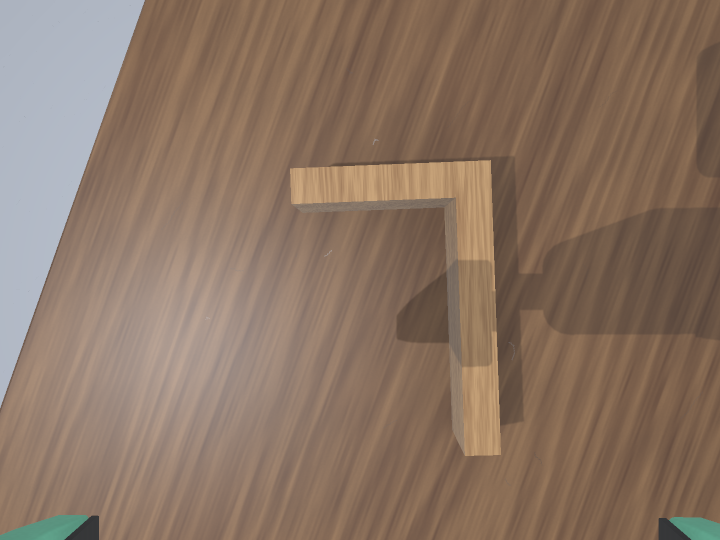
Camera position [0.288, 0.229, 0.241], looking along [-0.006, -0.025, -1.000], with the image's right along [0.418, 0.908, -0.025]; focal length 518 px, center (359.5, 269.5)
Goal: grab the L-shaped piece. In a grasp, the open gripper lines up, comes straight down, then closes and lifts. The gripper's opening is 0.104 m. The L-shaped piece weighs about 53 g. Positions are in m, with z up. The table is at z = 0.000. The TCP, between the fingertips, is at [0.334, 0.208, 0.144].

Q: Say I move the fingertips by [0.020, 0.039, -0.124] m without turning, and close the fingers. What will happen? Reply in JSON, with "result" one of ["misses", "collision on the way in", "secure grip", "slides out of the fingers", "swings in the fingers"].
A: {"result": "secure grip"}

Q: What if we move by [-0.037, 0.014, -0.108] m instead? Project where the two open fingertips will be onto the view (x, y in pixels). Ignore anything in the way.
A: [235, 297] and [499, 295]

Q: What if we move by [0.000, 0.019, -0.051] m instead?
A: [254, 417] and [622, 417]

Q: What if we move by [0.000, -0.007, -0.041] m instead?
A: [156, 468] and [546, 469]
